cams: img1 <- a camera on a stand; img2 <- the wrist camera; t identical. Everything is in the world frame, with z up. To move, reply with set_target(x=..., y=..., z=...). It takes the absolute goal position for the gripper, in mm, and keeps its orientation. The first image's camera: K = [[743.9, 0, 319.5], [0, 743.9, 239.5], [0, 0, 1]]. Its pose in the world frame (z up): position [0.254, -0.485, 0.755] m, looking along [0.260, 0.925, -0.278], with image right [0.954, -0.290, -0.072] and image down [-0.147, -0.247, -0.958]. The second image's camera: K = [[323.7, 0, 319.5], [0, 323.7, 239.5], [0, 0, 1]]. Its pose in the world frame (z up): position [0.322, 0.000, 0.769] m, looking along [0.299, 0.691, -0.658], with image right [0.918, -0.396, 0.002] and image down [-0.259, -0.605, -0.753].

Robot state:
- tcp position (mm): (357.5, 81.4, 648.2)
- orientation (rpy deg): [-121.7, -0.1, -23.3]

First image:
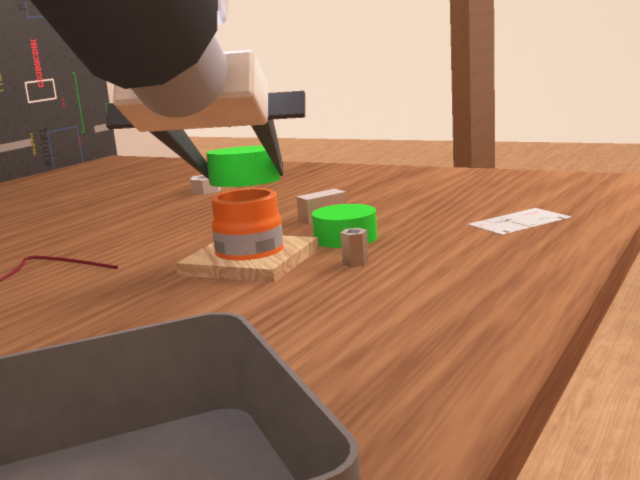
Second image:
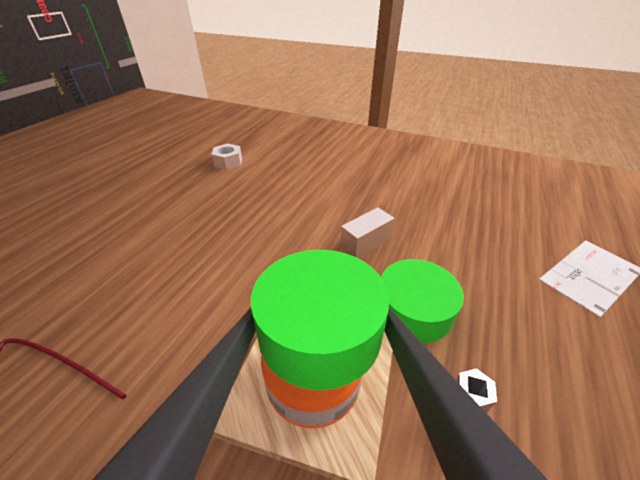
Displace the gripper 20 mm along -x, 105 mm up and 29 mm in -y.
set_target(x=337.5, y=52.4, z=753.2)
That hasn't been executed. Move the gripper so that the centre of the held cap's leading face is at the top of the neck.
set_target(x=356.7, y=89.2, z=635.9)
